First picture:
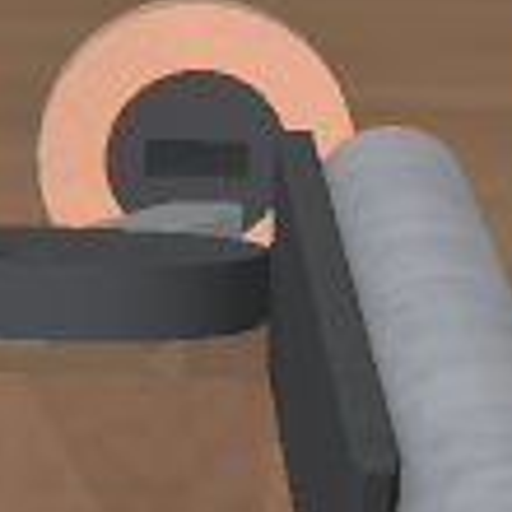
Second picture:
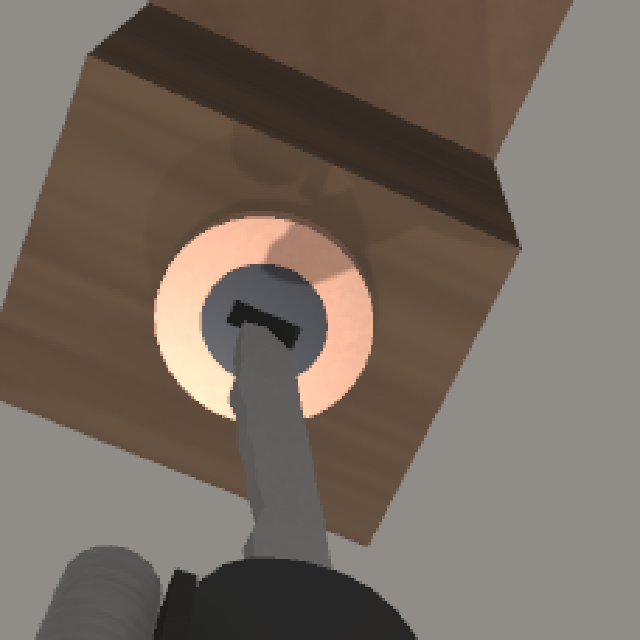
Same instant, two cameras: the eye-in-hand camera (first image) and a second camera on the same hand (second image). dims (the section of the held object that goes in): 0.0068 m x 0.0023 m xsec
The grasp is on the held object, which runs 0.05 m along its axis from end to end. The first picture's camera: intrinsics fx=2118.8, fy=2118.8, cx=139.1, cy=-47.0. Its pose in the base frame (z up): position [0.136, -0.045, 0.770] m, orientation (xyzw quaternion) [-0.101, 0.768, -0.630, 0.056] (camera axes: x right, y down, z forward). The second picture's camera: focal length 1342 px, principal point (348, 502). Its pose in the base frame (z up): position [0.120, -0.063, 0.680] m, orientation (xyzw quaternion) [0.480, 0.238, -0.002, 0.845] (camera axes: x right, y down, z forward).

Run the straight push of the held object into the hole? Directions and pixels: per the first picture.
Not yet. Swing the held object's tail end 12° right and 18° away from the camera, pivoting on its tip. Turn it 2° clockwise, as seen from its tail end. Shift the held object 1 mm left and 2 mm towards the camera. Then slide it straight in.
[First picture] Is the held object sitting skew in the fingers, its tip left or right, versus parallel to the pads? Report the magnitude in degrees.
Right, 16°
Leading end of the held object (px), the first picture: (226, 220)
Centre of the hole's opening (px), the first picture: (197, 158)
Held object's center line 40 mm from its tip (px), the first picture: (58, 278)
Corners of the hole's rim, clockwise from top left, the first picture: (145, 139), (249, 141), (247, 178), (144, 175)
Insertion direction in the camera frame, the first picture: [-0.04, -0.20, 0.98]
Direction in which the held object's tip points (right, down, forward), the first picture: [0.24, 0.05, 0.97]
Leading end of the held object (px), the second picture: (250, 332)
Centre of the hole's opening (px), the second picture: (264, 325)
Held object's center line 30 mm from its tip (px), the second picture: (288, 574)
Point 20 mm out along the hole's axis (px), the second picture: (246, 403)
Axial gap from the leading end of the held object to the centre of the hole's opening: 8 mm
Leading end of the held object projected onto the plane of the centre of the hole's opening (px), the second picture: (257, 304)
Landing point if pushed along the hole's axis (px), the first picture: (216, 182)
